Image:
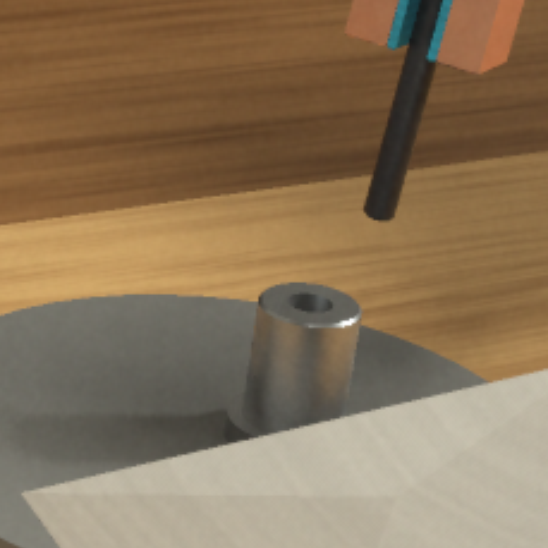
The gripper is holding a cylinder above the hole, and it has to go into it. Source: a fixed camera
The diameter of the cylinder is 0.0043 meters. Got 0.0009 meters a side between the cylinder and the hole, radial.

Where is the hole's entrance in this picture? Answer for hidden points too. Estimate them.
[310, 303]
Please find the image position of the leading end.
[377, 217]
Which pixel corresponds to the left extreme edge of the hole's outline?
[287, 299]
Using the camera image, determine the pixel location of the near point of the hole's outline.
[308, 312]
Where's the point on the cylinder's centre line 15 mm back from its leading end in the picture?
[408, 107]
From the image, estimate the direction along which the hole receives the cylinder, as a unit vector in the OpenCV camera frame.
[-0.07, 0.84, 0.54]
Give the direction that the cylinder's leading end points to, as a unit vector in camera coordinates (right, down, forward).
[-0.19, 0.88, 0.44]
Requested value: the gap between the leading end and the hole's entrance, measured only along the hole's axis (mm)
9
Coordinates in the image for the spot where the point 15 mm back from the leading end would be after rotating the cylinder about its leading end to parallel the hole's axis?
[395, 109]
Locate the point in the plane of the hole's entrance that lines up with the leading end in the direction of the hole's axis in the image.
[367, 280]
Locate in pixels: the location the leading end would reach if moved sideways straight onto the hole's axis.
[320, 239]
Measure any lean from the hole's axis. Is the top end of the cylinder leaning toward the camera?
No
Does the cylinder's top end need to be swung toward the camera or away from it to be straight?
The top end needs to be swung toward the camera.
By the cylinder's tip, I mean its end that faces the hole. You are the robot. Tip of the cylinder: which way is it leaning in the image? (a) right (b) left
b
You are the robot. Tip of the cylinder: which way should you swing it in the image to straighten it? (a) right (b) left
a
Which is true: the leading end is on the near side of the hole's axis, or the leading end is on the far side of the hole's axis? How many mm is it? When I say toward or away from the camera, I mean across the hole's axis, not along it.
10 mm to the far side
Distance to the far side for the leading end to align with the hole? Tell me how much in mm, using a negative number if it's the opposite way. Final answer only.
-10
